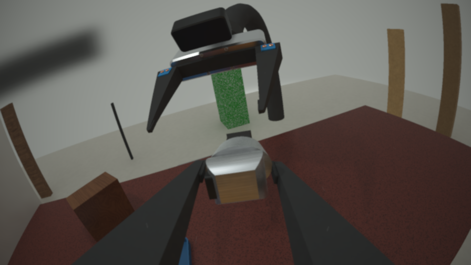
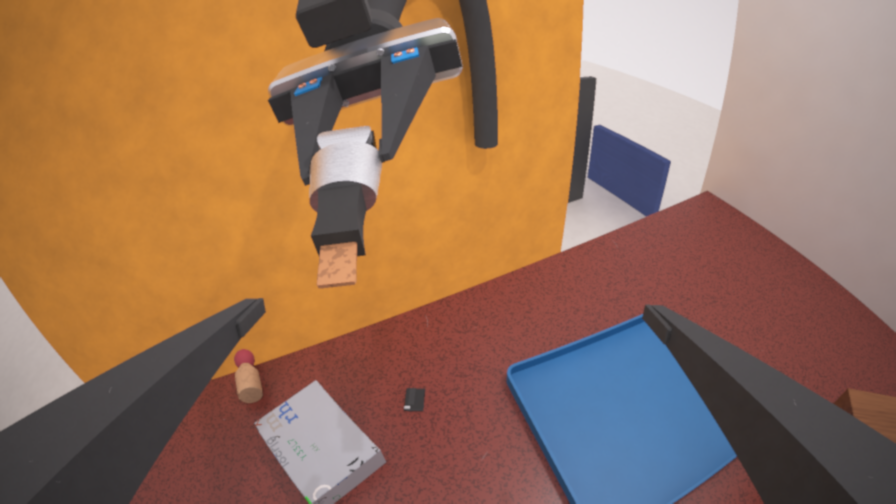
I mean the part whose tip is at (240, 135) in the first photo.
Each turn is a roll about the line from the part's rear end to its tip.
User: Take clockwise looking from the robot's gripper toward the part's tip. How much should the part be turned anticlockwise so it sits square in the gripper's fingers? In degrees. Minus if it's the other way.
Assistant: -10
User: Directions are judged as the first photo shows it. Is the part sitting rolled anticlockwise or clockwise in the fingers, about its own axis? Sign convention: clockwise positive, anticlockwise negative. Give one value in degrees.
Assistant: -10
